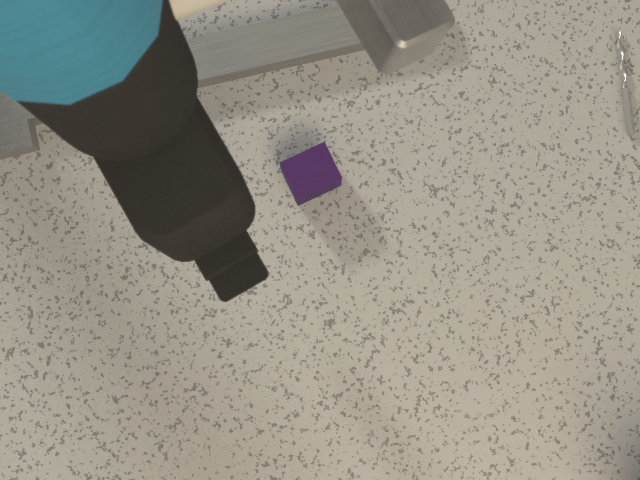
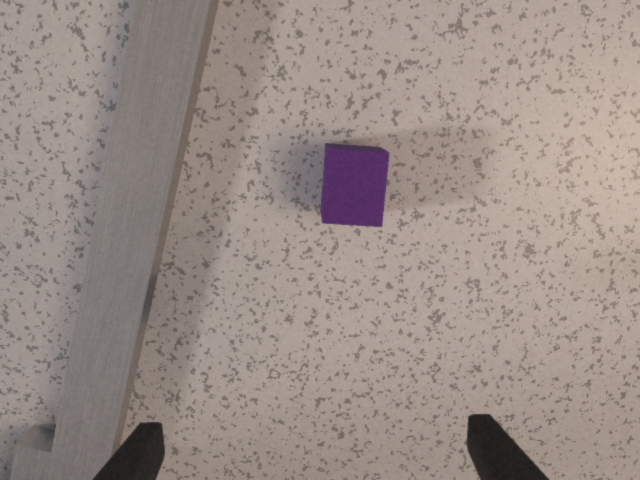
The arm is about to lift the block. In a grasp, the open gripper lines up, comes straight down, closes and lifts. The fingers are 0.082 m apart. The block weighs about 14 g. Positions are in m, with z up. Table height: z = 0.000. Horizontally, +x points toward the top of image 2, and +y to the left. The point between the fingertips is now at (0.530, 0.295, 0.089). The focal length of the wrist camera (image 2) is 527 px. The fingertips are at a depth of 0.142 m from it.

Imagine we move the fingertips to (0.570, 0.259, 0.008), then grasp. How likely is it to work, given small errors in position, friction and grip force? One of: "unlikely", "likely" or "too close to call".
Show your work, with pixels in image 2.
Open fingertips: (301, 225) and (505, 221)
Their height above the table: 0.008 m
Way in: clear.
The fingers overlap it by 0.018 m from their tips.
They meet a corner or a slope.
That's too steep for friction to hold.
Answer: unlikely
